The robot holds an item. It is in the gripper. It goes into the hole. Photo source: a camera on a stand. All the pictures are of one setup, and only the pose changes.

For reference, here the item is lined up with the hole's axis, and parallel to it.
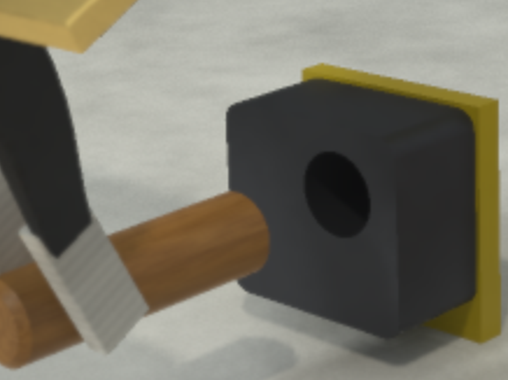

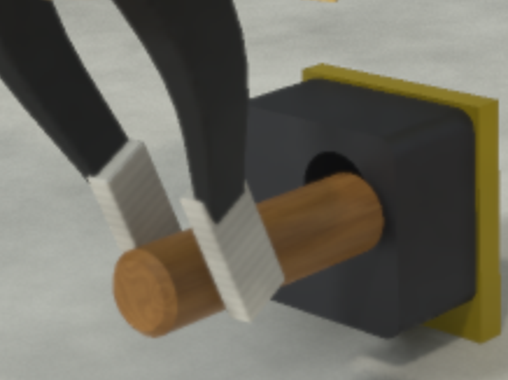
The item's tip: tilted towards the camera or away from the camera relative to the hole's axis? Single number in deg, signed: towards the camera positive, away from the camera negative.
-3

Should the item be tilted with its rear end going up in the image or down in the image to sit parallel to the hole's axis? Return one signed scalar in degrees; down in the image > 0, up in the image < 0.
0

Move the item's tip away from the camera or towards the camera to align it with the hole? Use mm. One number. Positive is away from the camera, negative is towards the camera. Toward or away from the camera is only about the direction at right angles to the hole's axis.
4.3

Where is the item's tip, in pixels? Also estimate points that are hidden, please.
x=355, y=210

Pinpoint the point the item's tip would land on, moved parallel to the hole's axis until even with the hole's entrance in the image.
x=357, y=210

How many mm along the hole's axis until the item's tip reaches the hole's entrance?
0.5 mm

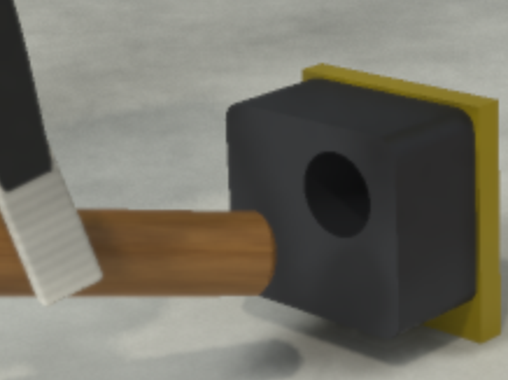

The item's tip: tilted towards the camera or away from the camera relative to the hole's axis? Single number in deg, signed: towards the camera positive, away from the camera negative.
15

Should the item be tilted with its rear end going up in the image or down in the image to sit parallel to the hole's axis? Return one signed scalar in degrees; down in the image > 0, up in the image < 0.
20

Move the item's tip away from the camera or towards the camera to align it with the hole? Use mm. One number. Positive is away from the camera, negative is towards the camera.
0.3

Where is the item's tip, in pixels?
x=261, y=254

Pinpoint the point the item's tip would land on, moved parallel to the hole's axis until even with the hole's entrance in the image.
x=347, y=219

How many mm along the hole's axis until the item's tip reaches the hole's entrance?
27.1 mm

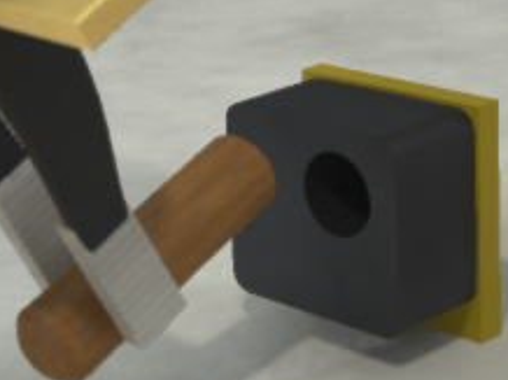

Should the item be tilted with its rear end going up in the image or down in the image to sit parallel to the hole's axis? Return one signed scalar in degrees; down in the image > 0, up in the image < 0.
-18

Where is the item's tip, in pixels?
x=245, y=166

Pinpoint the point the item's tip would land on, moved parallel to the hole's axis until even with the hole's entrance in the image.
x=323, y=139

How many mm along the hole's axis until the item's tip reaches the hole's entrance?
24.3 mm
